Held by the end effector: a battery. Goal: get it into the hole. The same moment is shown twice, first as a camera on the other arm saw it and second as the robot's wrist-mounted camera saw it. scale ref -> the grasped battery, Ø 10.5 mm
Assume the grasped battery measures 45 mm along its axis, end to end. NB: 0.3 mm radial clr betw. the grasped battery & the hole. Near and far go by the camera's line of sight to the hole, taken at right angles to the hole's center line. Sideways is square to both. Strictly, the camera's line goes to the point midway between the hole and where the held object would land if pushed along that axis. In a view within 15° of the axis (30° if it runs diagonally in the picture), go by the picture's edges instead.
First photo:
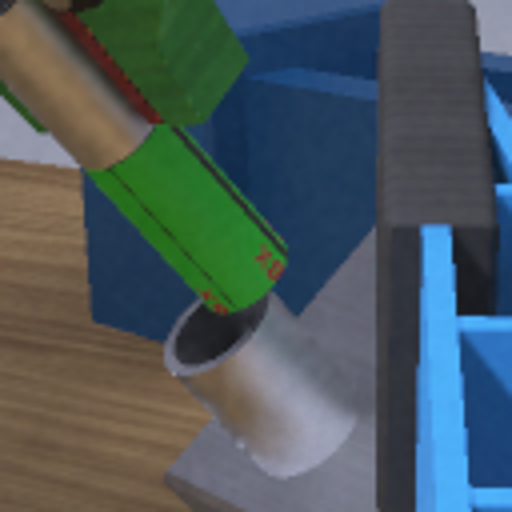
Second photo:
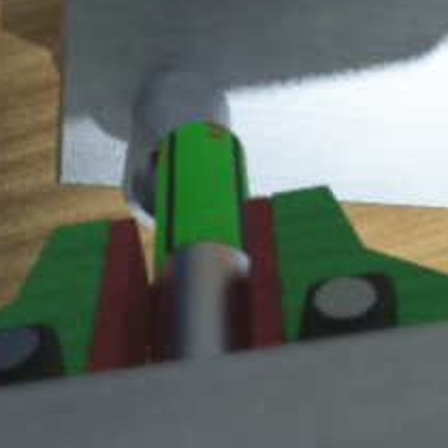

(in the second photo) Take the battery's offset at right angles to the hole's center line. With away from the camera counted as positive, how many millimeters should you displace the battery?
5.4 mm

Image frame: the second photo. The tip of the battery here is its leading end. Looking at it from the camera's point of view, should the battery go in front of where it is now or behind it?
behind

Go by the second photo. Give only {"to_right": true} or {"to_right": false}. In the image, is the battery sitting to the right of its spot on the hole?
{"to_right": true}

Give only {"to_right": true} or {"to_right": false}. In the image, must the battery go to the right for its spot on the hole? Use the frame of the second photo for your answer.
{"to_right": false}
